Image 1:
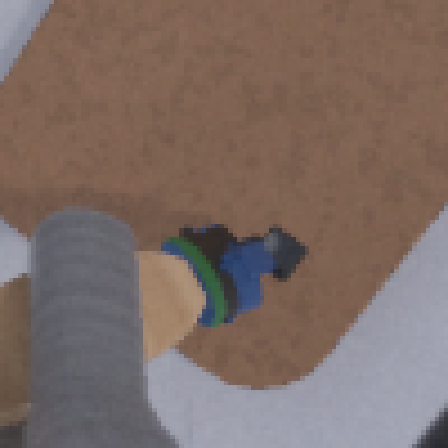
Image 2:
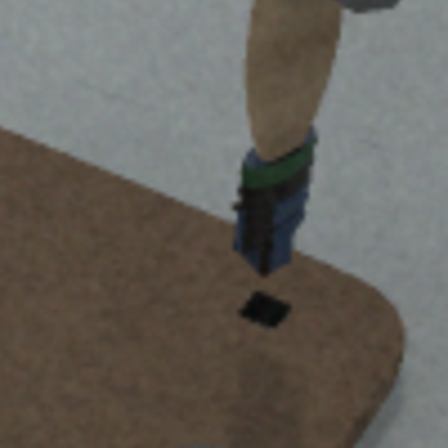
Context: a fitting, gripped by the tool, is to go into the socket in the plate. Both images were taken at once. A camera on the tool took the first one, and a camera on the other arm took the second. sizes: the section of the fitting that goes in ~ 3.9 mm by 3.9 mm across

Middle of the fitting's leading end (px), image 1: [252, 259]
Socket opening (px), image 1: [278, 254]
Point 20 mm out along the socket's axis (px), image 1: [247, 289]
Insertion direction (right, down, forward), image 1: [0.30, -0.20, 0.93]
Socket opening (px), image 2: [264, 310]
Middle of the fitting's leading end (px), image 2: [265, 258]
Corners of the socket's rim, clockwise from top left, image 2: [256, 290], [292, 306], [273, 330], [237, 314]
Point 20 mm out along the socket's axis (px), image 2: [283, 173]
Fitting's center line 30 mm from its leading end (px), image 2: [290, 64]
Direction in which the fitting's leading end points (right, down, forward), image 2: [-0.02, 0.44, 0.90]
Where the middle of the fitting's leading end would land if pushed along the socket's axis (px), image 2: [257, 319]
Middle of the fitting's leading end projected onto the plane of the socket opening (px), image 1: [266, 244]

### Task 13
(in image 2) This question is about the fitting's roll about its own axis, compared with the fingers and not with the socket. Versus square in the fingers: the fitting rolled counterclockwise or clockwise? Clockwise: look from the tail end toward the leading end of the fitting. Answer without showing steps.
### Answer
Clockwise

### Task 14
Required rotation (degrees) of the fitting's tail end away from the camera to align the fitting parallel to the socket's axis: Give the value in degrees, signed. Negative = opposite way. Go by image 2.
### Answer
+9.4

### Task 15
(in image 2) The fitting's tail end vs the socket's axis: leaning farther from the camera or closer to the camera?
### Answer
Closer

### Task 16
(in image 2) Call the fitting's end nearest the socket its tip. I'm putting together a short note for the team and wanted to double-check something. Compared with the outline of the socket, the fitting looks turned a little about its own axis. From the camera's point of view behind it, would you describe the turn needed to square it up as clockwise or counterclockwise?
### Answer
Counterclockwise

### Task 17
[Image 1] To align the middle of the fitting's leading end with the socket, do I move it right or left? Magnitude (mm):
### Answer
Right, 1.3 mm
